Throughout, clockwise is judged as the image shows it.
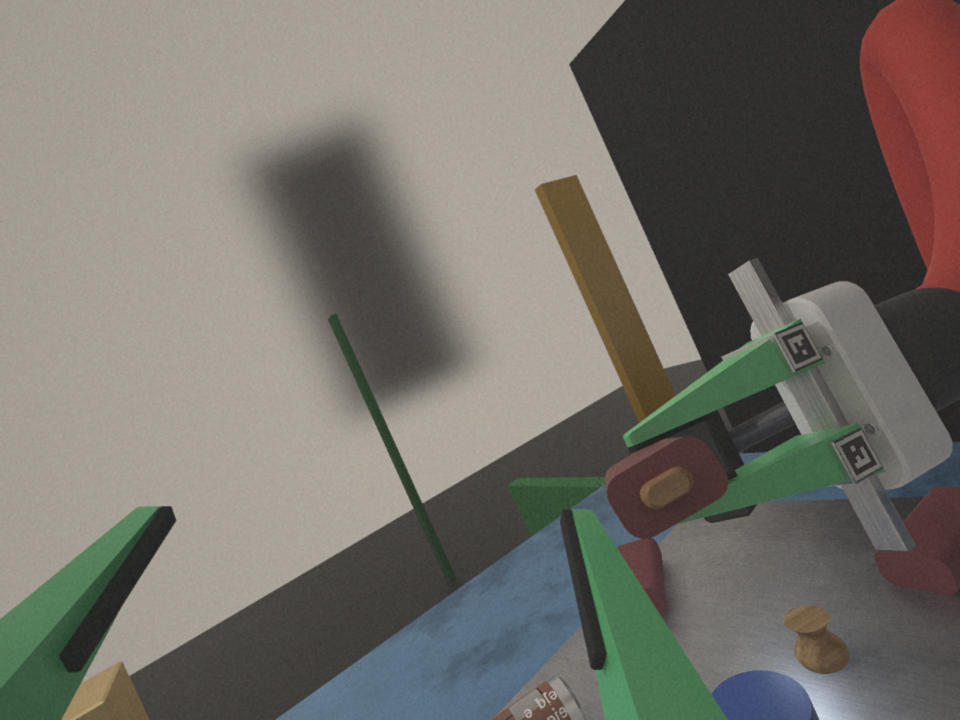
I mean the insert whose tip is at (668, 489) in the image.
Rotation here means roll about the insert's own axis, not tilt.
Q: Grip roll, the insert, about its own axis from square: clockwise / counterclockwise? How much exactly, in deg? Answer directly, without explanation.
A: counterclockwise, 8.9°
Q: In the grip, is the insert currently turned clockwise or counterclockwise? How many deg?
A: counterclockwise, 8.9°
